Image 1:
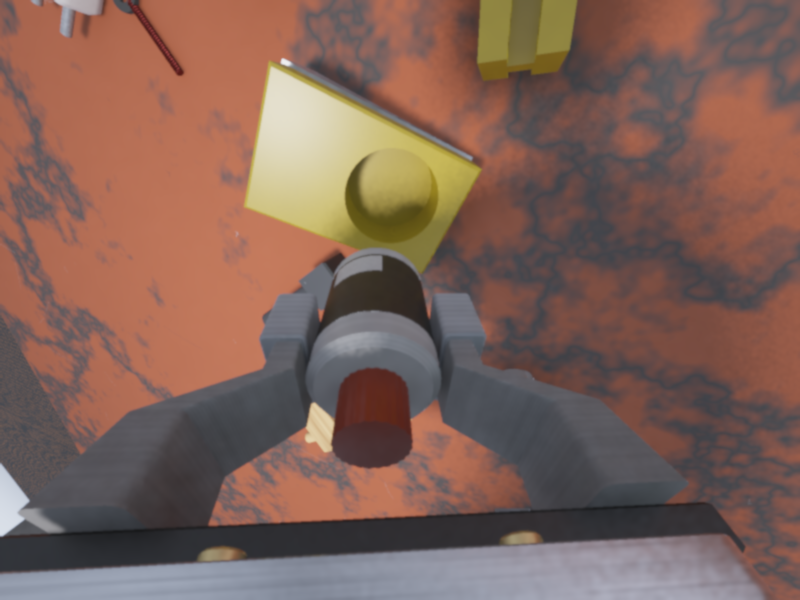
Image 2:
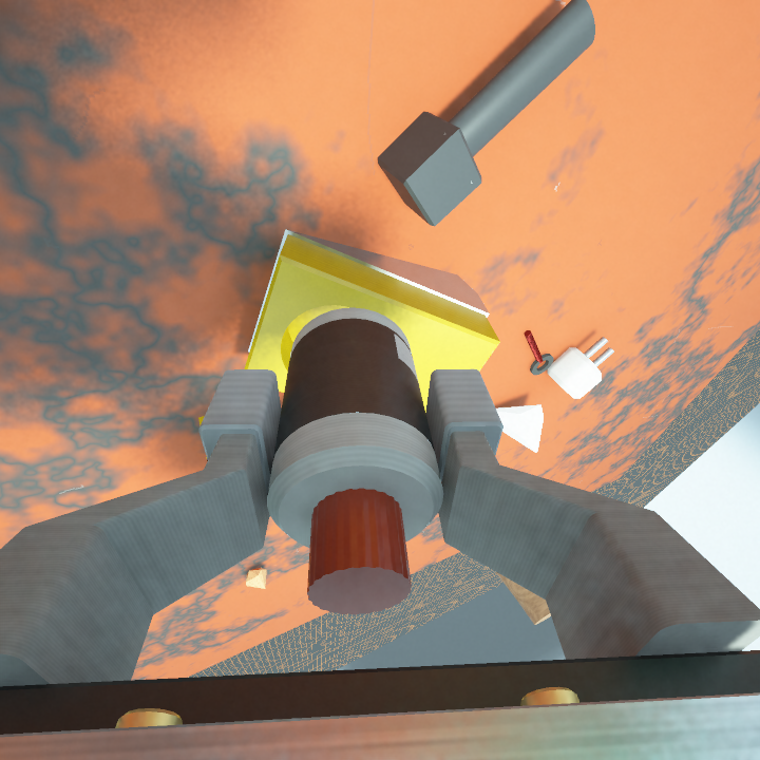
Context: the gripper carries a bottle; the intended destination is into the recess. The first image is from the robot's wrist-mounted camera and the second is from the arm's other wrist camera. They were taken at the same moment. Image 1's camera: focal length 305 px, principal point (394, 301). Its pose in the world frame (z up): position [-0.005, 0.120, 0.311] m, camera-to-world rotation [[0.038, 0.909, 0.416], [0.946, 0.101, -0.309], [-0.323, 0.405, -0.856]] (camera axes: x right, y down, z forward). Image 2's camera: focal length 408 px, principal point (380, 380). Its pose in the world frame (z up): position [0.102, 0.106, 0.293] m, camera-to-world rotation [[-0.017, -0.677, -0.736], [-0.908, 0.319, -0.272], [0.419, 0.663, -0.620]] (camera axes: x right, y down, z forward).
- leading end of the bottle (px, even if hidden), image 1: (377, 286)
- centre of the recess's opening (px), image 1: (391, 199)
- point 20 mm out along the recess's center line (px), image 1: (394, 218)
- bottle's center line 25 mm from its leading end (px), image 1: (375, 334)
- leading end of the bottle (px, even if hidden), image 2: (351, 356)
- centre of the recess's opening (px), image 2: (334, 353)
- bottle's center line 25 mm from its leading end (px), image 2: (354, 429)
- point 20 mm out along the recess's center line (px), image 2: (332, 391)
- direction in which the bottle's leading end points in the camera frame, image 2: [-0.07, -0.63, 0.78]
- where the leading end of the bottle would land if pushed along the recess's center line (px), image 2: (351, 301)
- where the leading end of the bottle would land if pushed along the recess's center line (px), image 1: (376, 246)

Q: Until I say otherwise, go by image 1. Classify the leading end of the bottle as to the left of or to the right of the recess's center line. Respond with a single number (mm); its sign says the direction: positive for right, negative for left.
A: -7

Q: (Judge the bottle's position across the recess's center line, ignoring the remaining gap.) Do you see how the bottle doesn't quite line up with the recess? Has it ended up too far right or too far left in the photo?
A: It's ended up too far left.

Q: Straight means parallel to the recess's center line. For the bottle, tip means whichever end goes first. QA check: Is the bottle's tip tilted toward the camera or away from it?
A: The tip is tilted 3° away from the camera.

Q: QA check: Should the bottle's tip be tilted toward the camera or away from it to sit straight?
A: The tip should be tilted 3° toward the camera.

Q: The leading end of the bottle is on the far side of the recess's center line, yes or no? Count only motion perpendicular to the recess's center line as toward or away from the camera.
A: yes

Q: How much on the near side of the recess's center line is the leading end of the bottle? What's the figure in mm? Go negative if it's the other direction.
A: -19

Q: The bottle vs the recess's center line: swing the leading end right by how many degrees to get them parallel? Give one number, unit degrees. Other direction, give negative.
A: -1

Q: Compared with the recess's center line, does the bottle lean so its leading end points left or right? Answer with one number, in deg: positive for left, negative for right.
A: -1
